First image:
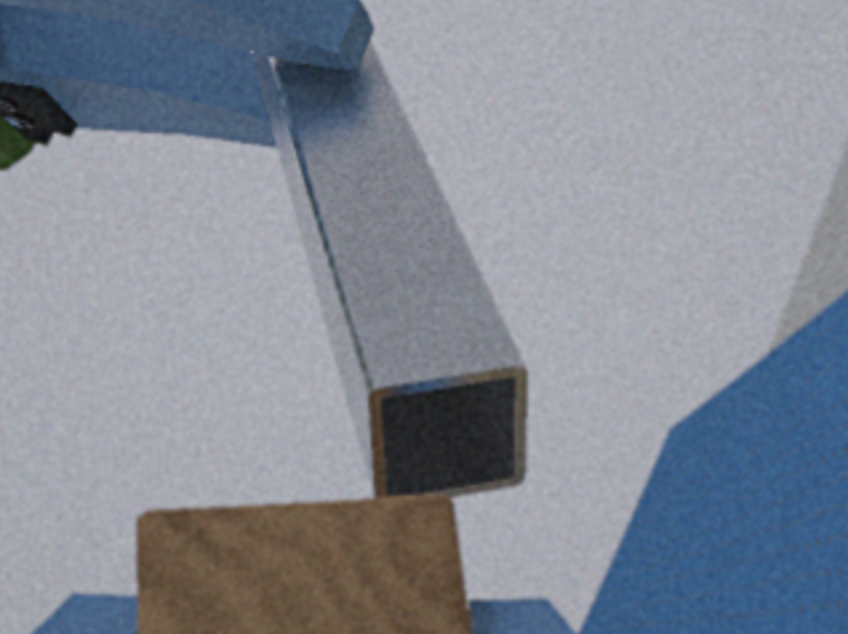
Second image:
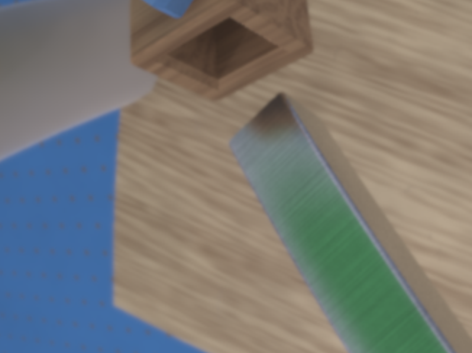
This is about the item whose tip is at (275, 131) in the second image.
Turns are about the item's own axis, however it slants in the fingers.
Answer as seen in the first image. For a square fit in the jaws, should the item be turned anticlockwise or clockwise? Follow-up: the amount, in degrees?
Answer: 18° anticlockwise
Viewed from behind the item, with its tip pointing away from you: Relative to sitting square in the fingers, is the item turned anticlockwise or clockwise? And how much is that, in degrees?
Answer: 18° anticlockwise
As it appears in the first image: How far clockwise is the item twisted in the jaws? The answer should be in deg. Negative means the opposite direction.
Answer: 18
